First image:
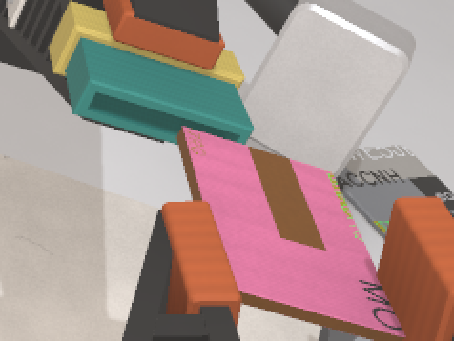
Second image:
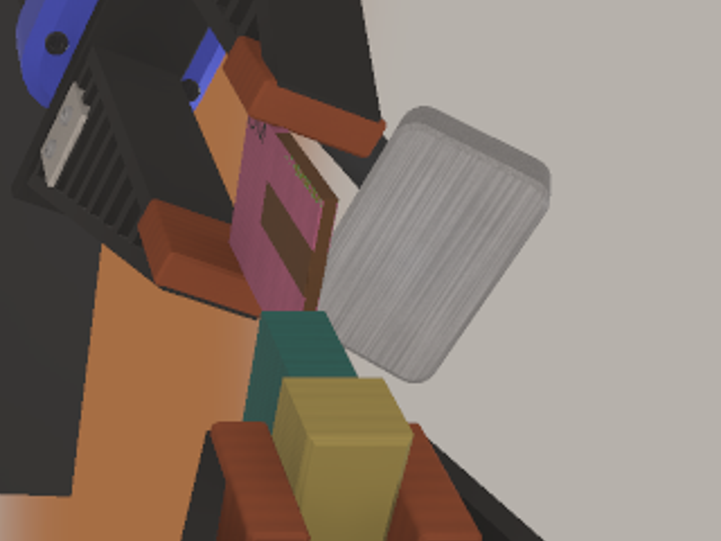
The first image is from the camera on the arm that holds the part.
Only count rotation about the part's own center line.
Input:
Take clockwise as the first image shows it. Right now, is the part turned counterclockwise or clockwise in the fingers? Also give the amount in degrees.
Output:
clockwise, 20°
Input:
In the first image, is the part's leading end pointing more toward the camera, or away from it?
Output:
away
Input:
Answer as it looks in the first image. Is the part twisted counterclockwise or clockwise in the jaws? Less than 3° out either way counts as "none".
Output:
clockwise
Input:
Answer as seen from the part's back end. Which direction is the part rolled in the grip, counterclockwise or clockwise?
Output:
clockwise
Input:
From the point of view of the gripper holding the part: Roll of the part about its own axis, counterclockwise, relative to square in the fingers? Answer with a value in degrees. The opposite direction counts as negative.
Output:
-20
